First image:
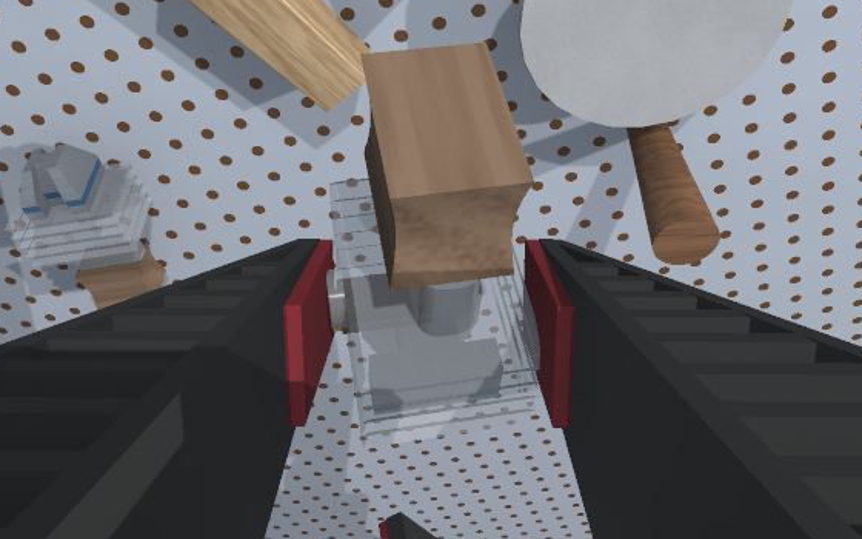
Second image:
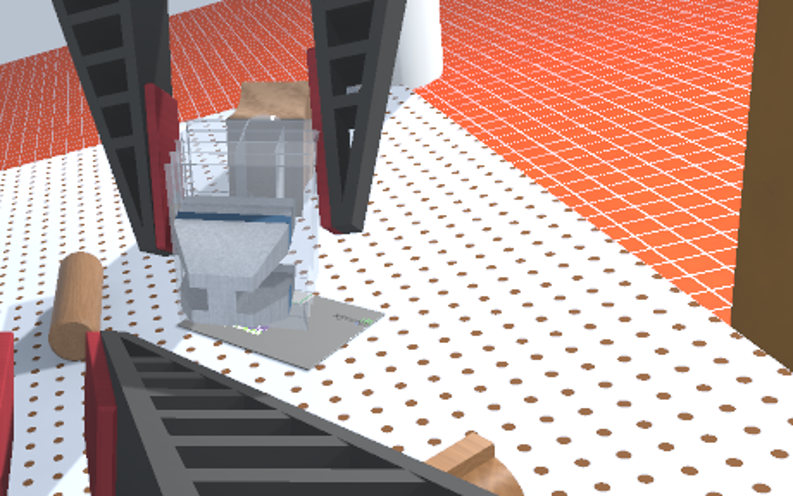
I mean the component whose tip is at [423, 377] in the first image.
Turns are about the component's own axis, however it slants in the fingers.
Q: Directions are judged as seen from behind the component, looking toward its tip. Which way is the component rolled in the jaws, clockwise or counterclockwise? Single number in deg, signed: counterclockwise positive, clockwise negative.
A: +11
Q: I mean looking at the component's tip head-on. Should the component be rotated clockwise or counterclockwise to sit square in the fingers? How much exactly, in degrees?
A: Counterclockwise, 11 degrees
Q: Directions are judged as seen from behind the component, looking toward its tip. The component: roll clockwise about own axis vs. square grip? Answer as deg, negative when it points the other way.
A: -11
